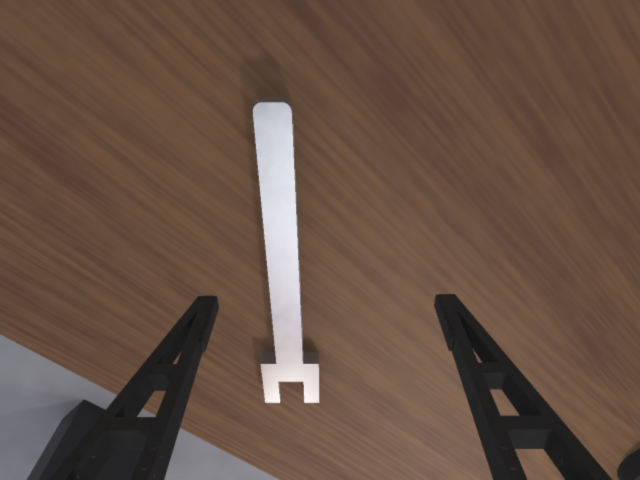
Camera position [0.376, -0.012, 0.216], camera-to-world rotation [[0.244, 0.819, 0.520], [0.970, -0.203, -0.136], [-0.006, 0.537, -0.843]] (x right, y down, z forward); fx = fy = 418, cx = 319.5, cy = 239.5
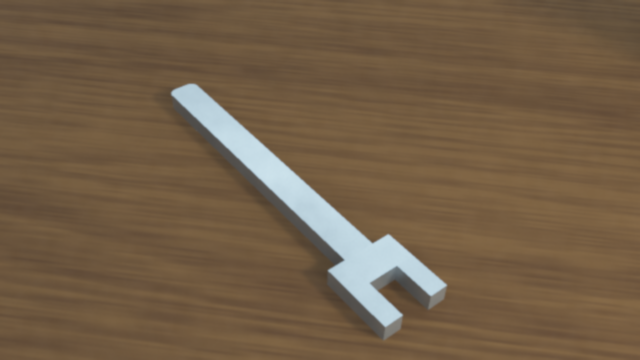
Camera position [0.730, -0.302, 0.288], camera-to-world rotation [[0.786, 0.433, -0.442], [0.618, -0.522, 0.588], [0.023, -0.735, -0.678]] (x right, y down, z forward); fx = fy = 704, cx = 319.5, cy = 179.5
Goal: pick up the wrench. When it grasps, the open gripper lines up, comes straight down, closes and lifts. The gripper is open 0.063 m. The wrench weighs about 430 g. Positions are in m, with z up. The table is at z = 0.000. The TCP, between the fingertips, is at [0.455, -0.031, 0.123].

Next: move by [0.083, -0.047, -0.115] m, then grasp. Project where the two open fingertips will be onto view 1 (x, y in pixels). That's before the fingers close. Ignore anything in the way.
[235, 292] and [333, 291]

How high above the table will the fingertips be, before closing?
0.008 m

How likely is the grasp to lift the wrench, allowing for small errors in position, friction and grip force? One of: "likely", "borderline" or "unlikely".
likely

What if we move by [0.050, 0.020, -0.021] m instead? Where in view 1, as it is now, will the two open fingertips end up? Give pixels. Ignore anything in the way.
[325, 349] and [488, 348]

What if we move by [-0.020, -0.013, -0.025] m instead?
[172, 212] and [368, 210]
